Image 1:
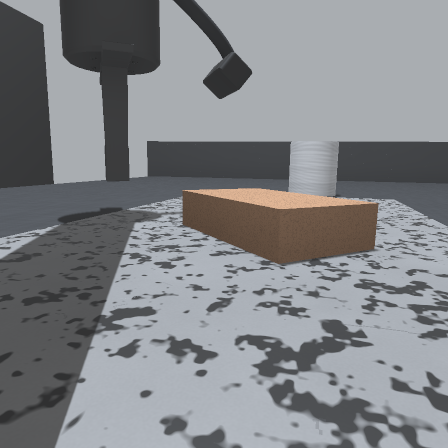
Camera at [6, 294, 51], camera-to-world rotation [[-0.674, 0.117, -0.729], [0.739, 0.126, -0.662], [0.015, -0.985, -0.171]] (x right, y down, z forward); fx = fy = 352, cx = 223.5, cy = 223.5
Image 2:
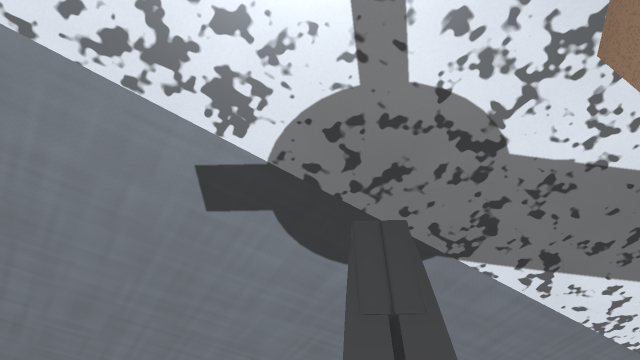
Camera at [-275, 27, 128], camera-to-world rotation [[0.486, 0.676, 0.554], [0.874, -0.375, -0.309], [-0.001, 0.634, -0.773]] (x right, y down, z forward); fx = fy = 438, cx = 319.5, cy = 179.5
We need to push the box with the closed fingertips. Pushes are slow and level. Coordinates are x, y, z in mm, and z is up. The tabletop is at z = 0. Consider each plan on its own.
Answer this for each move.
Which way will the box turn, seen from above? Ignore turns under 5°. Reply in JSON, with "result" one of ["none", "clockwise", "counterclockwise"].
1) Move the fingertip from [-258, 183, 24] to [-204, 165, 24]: {"result": "clockwise"}
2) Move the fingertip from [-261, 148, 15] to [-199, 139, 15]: {"result": "counterclockwise"}
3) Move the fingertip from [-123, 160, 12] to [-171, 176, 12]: {"result": "counterclockwise"}
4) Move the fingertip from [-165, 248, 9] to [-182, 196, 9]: {"result": "none"}
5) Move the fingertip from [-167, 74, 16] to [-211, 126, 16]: {"result": "clockwise"}
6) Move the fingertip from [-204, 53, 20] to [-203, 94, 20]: {"result": "none"}
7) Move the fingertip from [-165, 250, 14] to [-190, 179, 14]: {"result": "none"}
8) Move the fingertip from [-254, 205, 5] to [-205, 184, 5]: {"result": "clockwise"}
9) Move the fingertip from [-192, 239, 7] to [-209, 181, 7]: {"result": "counterclockwise"}
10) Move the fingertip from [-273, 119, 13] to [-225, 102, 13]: {"result": "counterclockwise"}
